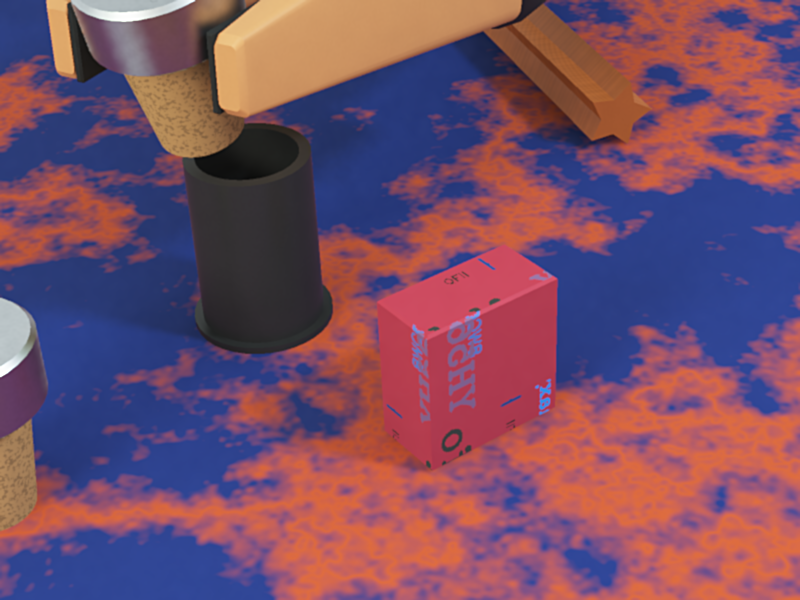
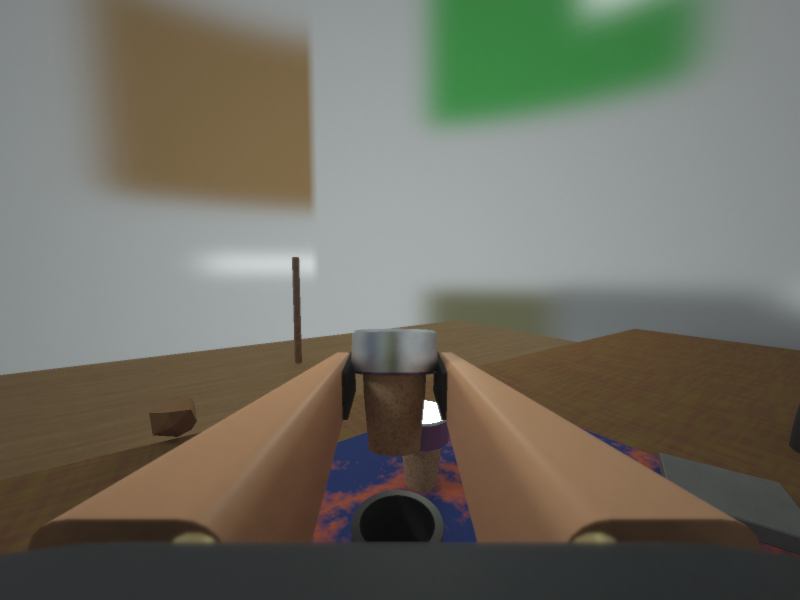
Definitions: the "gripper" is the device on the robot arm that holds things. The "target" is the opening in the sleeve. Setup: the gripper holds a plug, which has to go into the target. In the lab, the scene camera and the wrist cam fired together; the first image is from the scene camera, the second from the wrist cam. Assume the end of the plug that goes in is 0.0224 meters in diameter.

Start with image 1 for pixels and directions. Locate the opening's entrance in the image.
(246, 153)

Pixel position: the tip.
(201, 127)

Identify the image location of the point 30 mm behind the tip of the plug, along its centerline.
(162, 10)

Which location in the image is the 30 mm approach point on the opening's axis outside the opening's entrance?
(232, 27)

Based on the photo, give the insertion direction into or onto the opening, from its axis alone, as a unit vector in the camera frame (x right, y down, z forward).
[0.04, 0.82, 0.57]

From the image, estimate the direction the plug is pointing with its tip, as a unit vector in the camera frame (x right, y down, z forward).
[0.16, 0.67, 0.73]

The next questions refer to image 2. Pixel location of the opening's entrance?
(397, 521)

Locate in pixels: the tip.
(394, 447)

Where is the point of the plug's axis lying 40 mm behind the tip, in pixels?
(394, 333)

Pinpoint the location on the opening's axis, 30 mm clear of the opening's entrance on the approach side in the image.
(397, 427)

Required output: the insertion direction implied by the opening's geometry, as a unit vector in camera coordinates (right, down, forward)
[0.00, 1.00, 0.09]

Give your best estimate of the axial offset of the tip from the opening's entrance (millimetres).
14.5 mm

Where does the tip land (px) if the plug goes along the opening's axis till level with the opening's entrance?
(394, 486)

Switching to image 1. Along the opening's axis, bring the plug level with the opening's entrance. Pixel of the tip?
(209, 188)

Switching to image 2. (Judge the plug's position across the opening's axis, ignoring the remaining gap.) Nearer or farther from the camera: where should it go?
nearer

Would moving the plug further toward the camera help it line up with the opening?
Yes

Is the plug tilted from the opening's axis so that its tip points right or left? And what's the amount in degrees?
0°

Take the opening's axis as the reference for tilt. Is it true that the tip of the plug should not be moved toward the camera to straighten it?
Yes

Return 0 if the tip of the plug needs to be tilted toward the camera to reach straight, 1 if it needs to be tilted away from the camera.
1
